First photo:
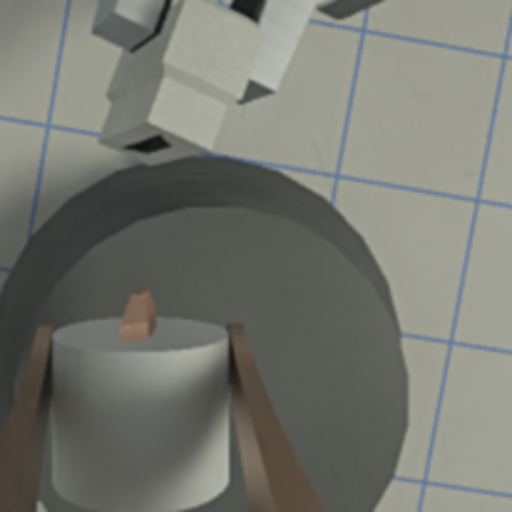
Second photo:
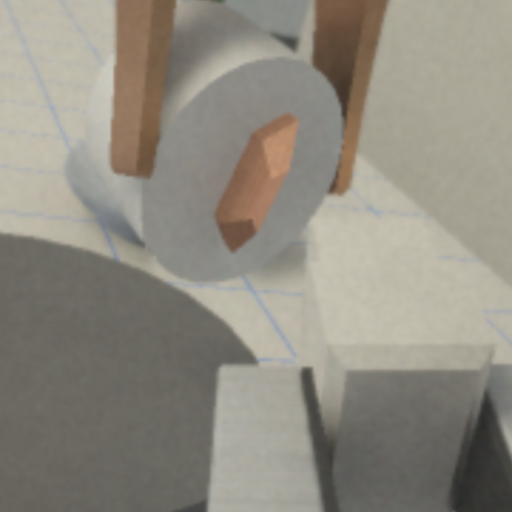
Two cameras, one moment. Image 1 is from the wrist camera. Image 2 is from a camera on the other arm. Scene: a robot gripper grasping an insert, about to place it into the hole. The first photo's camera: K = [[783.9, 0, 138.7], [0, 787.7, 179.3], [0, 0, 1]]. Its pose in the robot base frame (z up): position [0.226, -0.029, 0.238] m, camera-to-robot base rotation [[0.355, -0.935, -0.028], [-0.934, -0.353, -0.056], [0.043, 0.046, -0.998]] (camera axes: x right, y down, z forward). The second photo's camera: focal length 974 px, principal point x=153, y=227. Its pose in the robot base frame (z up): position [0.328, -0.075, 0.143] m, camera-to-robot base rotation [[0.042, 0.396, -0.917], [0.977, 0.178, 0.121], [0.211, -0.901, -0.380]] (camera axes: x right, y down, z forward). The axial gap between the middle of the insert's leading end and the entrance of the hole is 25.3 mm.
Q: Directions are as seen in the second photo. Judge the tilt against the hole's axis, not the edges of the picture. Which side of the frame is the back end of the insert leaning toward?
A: Left
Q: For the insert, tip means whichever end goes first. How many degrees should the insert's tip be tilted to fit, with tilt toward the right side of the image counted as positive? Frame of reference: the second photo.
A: -21.7°
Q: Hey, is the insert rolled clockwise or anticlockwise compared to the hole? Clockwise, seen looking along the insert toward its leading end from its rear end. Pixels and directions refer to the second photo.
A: anticlockwise
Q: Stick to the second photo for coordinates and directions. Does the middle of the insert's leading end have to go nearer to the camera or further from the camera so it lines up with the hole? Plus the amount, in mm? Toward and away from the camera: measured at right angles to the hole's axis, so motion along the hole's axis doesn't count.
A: 2.7 mm further
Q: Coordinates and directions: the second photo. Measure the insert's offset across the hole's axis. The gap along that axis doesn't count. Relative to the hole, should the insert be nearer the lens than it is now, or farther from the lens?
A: Farther
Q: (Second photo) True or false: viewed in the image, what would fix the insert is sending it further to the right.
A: True
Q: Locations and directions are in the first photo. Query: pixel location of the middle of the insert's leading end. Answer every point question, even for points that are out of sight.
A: x=140, y=291
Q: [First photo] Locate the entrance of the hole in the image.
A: x=149, y=146
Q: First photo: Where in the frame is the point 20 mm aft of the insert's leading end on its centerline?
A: x=141, y=404
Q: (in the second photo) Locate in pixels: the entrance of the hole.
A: x=351, y=323
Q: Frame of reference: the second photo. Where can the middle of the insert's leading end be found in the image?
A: x=267, y=200
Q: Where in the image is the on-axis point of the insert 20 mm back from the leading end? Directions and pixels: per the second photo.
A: x=208, y=139
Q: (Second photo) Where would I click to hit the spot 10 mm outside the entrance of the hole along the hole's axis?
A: x=338, y=272
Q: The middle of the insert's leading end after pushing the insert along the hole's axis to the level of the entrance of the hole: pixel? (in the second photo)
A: x=287, y=318
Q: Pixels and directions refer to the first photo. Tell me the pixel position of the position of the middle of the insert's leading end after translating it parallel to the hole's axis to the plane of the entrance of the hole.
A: x=186, y=161
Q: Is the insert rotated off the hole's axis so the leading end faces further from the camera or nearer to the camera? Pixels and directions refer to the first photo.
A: nearer
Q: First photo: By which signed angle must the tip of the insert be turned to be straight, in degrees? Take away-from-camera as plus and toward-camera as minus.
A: +9.2°
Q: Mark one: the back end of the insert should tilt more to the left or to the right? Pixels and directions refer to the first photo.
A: left
